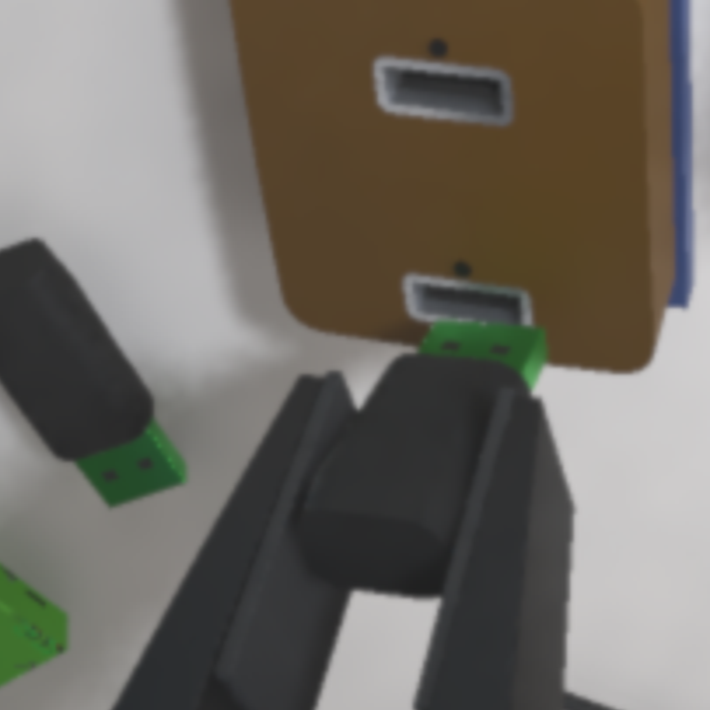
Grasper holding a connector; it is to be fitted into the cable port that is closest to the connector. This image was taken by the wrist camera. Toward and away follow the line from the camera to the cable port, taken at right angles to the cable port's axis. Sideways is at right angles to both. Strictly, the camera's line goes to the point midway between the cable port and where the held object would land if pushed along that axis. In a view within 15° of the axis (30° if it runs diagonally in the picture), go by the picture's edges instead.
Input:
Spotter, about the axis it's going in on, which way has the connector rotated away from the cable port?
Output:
Counterclockwise
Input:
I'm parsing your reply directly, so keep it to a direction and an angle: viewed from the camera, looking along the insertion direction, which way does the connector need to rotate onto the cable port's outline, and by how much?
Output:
clockwise 4°
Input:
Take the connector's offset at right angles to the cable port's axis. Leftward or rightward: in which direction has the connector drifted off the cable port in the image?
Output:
Rightward
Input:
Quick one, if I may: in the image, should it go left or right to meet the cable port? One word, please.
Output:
left
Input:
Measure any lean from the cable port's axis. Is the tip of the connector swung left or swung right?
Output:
It's swung right.
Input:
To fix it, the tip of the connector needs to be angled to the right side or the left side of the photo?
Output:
It needs to be angled to the left side.
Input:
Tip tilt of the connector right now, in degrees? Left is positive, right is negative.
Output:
-4°
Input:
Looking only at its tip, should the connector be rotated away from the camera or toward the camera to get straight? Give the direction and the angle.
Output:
Toward the camera, 9°
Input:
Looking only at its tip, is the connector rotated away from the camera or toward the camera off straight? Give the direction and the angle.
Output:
Away from the camera, 9°
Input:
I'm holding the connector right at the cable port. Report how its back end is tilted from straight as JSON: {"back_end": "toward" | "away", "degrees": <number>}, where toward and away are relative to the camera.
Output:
{"back_end": "toward", "degrees": 9}
